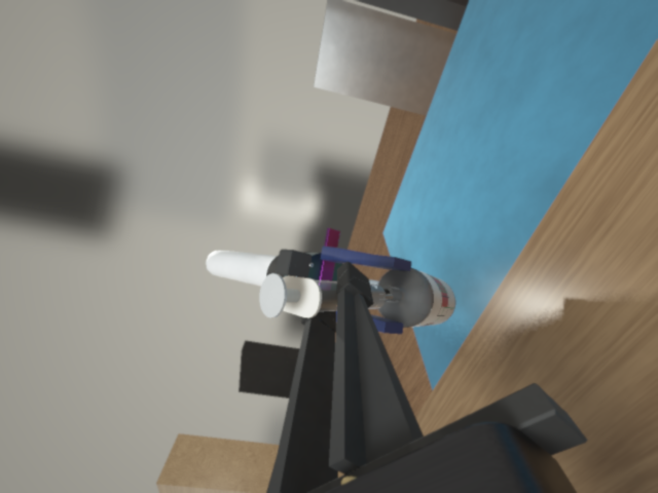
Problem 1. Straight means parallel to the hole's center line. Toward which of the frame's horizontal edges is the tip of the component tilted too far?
Toward the top edge
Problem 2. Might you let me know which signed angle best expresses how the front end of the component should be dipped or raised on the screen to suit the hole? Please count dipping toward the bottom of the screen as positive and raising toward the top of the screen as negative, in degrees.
+4°
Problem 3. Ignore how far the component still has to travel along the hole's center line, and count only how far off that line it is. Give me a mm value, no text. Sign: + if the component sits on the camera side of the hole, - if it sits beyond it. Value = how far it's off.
7.0
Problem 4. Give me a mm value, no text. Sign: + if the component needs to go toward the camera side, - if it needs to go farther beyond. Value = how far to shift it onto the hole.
-7.0
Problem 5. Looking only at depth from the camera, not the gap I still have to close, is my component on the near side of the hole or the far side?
It's on the near side.
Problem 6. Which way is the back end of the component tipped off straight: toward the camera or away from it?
The back end is tipped away from the camera.
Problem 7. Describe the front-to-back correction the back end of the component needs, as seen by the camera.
Leaning toward the camera
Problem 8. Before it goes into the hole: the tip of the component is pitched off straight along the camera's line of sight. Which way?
Toward the lens
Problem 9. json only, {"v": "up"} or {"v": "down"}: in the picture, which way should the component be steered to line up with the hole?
{"v": "up"}
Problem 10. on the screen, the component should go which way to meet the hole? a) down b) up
b
